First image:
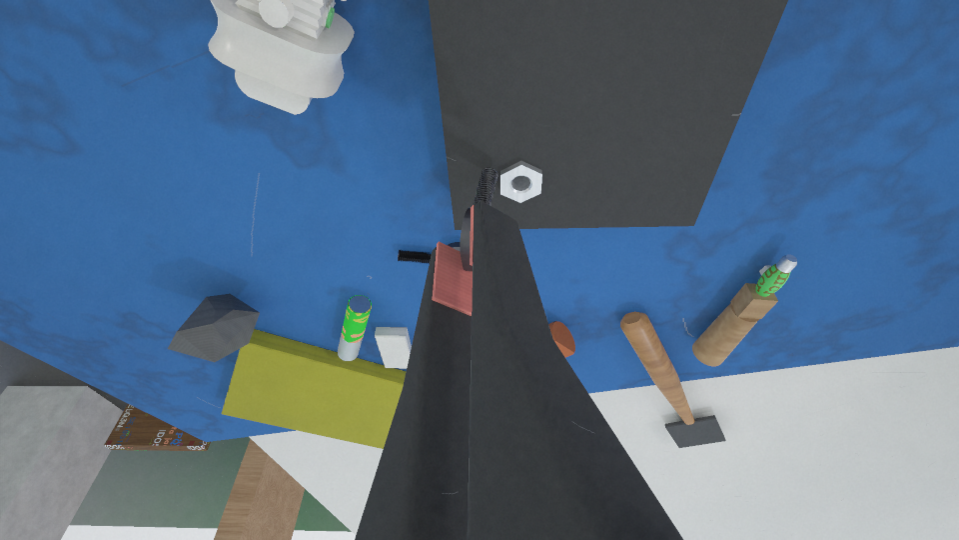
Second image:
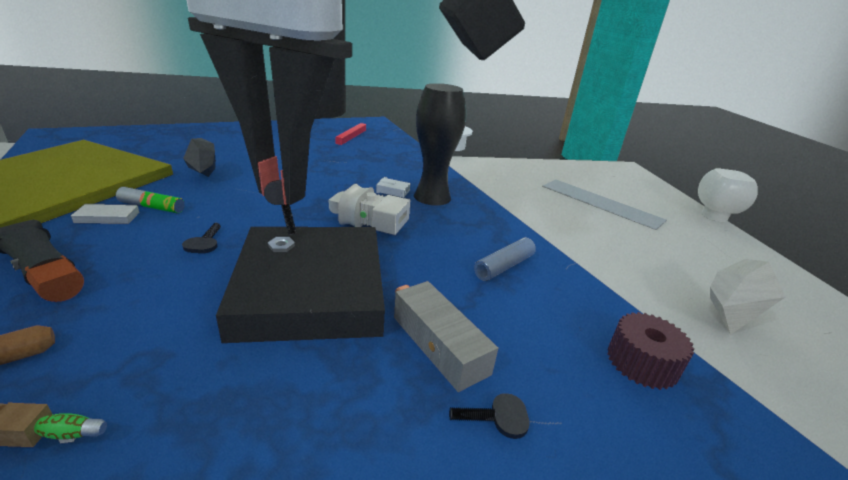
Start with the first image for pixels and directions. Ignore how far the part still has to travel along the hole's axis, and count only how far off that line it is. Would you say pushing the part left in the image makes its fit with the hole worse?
Yes
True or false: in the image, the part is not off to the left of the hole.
False
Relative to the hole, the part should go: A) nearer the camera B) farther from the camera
B
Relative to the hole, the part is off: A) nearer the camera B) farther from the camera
A
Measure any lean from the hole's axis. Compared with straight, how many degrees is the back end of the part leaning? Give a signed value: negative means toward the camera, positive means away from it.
+10°
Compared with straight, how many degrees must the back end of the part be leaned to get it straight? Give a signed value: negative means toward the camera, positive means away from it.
-10°
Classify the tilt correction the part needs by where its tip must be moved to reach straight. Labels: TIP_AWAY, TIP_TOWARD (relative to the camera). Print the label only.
TIP_AWAY
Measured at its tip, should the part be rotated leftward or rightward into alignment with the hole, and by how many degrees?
Leftward, 11°
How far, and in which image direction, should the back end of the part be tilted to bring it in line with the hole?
11° to the right
